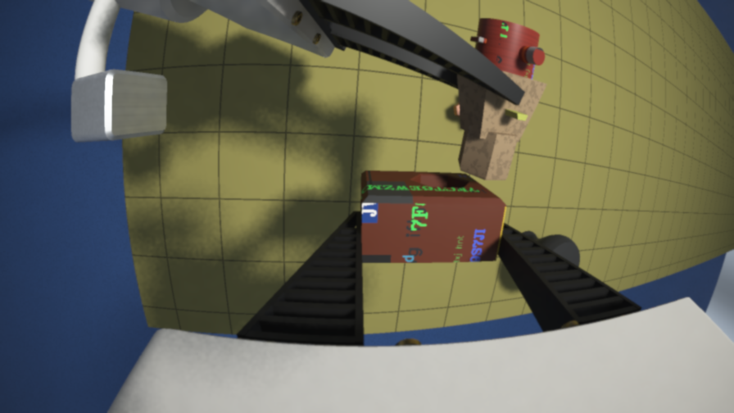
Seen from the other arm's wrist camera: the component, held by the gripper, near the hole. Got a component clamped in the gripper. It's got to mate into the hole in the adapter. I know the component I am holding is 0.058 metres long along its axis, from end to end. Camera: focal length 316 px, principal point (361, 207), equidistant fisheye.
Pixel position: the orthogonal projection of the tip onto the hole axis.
(441, 169)
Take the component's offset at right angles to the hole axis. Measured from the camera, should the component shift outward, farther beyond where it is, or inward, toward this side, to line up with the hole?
Inward
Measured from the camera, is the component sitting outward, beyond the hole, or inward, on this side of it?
Outward
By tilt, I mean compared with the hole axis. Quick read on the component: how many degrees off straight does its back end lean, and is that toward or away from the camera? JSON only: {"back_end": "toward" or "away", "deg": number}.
{"back_end": "toward", "deg": 7}
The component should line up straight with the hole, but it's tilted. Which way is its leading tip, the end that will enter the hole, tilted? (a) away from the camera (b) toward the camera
a
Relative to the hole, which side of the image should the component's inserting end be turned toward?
Right
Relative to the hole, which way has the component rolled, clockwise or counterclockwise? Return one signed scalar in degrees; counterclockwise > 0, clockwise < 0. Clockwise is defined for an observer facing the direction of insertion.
17
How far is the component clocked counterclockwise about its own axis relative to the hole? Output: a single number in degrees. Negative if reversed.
17
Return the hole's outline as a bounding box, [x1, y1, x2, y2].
[412, 174, 467, 187]
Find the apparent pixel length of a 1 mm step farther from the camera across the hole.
0.6
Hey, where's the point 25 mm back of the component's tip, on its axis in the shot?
(495, 110)
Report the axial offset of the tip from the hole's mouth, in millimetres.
4.5
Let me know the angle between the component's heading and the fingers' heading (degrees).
71
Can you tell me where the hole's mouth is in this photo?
(440, 180)
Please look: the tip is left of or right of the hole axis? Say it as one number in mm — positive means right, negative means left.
16.1
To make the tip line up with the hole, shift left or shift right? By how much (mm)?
16.1 mm left
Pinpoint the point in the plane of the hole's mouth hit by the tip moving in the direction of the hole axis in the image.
(480, 181)
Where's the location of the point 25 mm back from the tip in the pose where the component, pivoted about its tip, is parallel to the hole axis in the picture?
(486, 109)
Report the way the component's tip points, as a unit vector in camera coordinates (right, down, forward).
[-0.11, 0.88, 0.46]
